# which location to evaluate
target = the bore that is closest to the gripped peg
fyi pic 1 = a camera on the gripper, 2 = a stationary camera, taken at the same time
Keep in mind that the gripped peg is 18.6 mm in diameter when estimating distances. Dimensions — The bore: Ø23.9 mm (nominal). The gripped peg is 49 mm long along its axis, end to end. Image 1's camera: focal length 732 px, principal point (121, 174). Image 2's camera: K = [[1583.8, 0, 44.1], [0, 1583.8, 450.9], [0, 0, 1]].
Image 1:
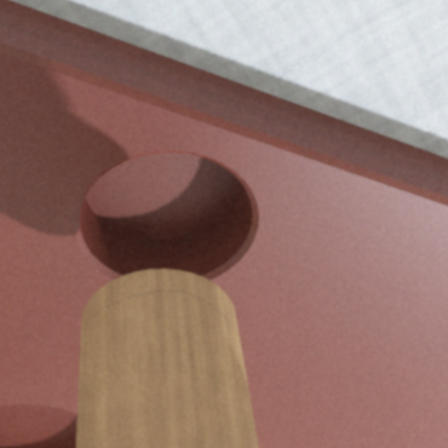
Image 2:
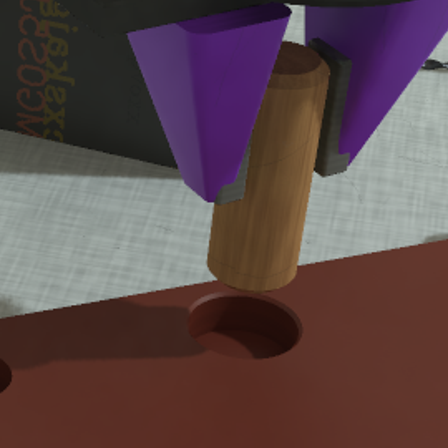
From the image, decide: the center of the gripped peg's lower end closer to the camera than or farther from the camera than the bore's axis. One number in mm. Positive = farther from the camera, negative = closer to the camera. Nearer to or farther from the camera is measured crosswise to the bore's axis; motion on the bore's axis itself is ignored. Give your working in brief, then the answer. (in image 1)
Image 1: tip at (157, 311), bore at (166, 225)
Image 2: tip at (250, 273), bore at (243, 324)
Let g be the gap along the axis, d the offset away from image 1's camera, and s the offset to the right in image 1
s ≈ -2.0 mm
In image 1 it looks 10.3 mm out along the axis: 0.67 g + 0.75 d + 0.01 s = 10.3
In image 2 it looks 10.5 mm out along the axis: 0.82 g - 0.3 d + 0.48 s = 10.5
Solving: g = 14.3 mm, d = 1.0 mm
So: 1.0
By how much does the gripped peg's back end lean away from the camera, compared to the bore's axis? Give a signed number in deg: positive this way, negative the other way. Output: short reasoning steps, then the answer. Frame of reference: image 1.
Tip at (157, 311)
10 mm back along its center line: (162, 379)
If it were straight, that would be at (162, 379)
The difference has a component of 0.0 px closer to the camera
At about 5.55 px/mm, that's 0.0 / 5.55 = 0.0 mm
Its back end leans asin(0.0 / 10) = 0° that way
So: 0
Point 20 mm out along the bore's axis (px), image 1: (176, 341)
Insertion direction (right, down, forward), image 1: [-0.01, -0.61, 0.79]
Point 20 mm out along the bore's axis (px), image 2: (255, 245)
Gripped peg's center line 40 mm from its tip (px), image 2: (276, 99)
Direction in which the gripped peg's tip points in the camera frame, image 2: [-0.04, 0.77, 0.64]
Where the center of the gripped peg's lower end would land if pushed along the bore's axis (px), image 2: (242, 329)
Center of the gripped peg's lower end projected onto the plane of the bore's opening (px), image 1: (152, 232)
